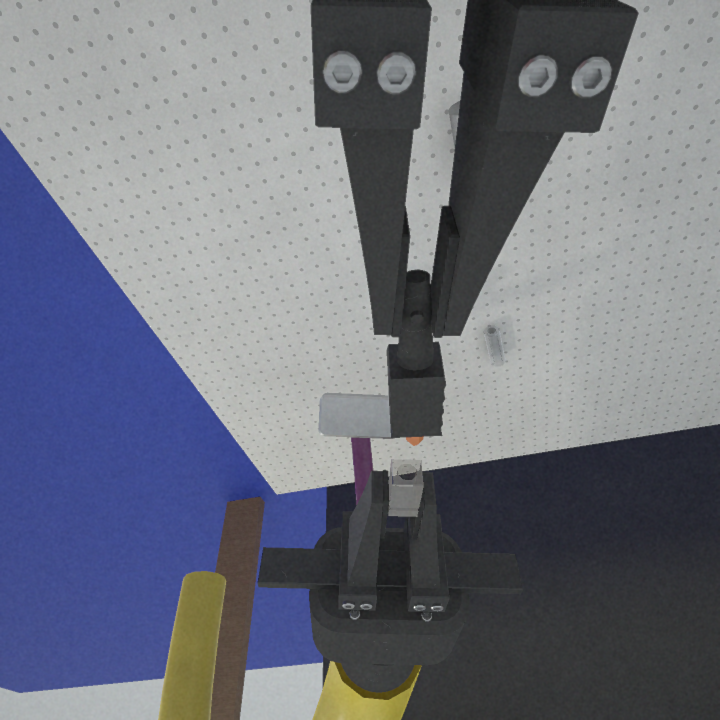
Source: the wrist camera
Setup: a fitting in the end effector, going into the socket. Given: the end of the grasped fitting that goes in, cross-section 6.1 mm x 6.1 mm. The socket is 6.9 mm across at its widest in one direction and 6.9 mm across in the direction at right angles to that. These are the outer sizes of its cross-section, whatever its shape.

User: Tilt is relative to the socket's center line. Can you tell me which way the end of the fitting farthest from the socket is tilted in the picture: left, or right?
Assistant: Left

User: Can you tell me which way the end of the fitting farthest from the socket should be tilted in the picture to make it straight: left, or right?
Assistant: Right

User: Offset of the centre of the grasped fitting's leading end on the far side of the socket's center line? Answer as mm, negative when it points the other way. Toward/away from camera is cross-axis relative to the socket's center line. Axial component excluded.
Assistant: 3

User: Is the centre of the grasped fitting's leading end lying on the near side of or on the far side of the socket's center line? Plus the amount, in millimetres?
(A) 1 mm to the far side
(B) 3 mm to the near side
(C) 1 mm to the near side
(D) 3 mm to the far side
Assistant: D

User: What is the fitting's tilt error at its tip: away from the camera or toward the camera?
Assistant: The tip is off by 5° away from the camera.

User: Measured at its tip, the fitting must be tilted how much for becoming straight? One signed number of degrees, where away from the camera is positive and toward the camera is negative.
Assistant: -5°

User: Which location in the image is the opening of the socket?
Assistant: [407, 471]

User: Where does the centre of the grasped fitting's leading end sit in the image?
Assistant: [414, 442]

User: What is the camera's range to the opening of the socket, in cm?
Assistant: 19.2 cm

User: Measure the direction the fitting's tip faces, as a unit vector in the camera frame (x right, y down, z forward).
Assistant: [0.07, 0.68, 0.73]

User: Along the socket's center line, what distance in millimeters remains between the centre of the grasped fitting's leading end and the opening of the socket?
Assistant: 14 mm

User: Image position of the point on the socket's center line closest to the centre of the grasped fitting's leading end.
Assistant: [410, 448]

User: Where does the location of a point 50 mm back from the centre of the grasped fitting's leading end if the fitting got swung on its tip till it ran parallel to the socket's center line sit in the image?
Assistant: [432, 335]

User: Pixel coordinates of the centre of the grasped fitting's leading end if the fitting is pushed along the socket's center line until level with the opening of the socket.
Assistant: [410, 465]
